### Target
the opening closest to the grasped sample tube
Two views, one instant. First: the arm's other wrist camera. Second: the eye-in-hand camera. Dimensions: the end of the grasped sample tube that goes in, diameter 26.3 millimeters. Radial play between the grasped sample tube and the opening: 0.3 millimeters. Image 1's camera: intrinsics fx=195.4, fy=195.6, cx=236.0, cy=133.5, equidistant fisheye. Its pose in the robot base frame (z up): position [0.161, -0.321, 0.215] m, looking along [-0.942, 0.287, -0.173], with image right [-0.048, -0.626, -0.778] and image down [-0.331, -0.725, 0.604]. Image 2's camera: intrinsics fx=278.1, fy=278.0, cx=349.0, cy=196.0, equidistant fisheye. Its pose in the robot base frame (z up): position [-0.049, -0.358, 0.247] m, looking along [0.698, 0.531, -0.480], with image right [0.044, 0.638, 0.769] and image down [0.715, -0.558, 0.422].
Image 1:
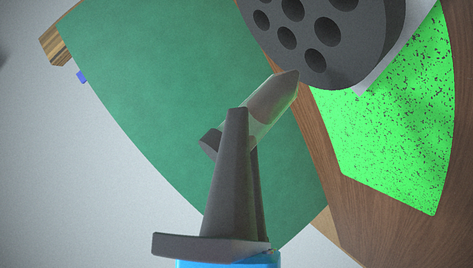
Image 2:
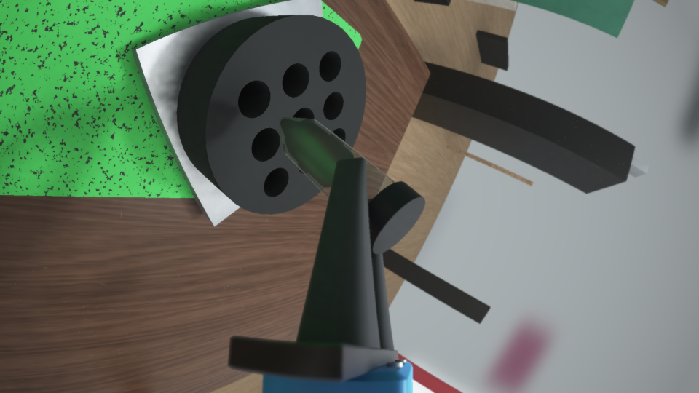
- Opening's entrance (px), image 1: (315, 61)
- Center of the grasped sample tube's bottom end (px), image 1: (297, 72)
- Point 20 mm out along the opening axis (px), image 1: (302, 70)
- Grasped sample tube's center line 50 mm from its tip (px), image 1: (262, 109)
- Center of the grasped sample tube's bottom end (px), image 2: (283, 121)
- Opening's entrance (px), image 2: (254, 99)
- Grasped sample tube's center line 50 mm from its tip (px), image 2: (331, 164)
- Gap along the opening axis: 31.7 mm
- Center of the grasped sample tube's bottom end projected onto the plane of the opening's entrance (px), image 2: (255, 110)
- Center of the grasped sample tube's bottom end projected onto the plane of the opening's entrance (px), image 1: (318, 56)
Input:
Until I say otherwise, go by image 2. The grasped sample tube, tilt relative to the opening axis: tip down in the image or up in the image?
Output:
Up
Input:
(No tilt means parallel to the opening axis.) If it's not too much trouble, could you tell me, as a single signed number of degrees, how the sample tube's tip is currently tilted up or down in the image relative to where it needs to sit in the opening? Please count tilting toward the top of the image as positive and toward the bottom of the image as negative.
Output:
+12°
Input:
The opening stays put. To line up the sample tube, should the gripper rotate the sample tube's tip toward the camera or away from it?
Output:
Rotate the tip 4° toward the camera.
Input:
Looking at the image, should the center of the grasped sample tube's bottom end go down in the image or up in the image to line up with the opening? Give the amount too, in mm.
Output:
Up, 7.2 mm
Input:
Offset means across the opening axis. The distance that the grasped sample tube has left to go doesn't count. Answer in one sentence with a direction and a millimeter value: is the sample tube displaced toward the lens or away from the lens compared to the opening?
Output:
It is displaced 4.2 mm away from the lens.
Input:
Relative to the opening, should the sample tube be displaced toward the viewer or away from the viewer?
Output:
Toward the viewer
